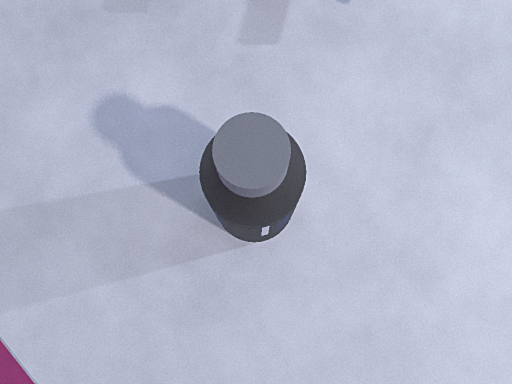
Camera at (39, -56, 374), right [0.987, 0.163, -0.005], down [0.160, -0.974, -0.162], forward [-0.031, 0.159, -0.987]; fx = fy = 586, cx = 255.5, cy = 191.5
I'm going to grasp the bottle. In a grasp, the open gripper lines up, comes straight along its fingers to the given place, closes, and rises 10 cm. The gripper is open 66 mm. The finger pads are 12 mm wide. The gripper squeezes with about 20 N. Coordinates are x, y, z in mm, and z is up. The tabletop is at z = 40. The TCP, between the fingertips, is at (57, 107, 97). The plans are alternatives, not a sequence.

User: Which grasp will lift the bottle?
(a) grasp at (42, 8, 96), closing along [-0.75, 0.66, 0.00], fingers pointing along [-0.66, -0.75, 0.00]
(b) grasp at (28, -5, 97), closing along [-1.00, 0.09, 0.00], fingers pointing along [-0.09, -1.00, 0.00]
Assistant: (b)
